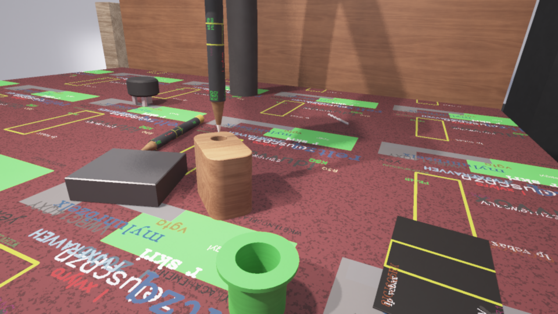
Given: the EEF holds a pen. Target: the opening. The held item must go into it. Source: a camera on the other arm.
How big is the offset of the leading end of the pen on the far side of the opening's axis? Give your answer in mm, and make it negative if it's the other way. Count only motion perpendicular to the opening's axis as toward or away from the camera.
0.1
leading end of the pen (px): (219, 132)
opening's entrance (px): (219, 138)
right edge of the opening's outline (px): (227, 137)
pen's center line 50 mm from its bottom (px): (216, 58)
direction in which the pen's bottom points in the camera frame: [-0.04, 0.92, 0.39]
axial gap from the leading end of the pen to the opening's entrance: 4.4 mm
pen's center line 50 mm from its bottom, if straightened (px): (216, 58)
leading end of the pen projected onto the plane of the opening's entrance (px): (219, 138)
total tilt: 0 degrees
